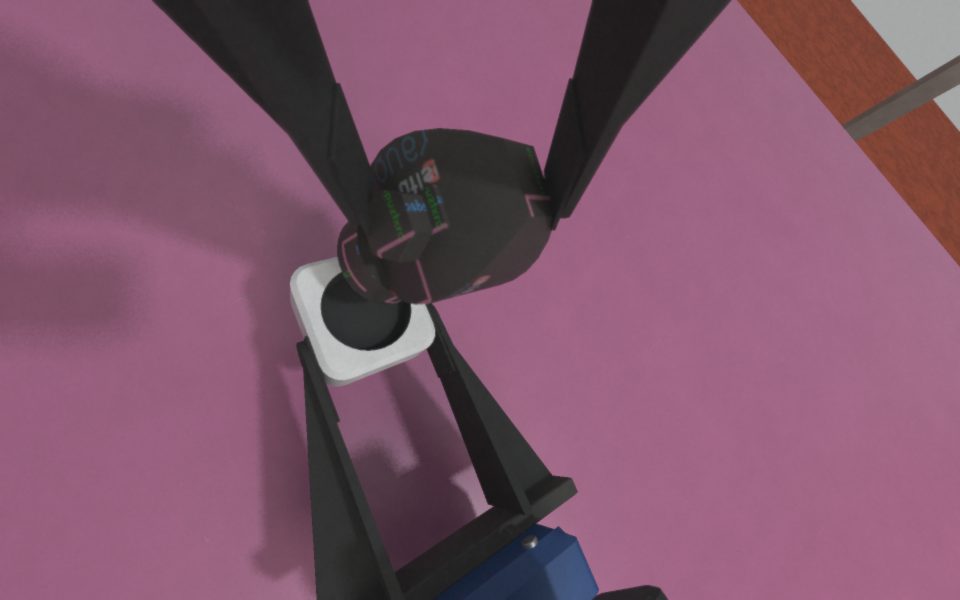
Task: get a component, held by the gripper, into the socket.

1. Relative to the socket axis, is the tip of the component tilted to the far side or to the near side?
Near side

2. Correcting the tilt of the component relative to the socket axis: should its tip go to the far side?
Yes

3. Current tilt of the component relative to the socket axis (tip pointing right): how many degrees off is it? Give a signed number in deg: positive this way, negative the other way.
-23

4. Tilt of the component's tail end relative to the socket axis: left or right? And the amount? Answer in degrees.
Right, 23°

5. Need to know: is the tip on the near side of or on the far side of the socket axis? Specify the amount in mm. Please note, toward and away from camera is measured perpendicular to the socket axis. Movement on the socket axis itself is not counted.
Far side, 9.7 mm
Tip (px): (377, 260)
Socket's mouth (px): (367, 307)
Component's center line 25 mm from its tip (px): (432, 231)
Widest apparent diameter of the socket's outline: 91 px
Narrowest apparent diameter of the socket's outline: 84 px
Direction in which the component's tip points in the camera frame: [-0.75, 0.26, 0.60]

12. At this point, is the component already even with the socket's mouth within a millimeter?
No
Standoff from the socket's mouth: 14.1 mm
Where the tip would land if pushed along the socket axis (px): (369, 277)
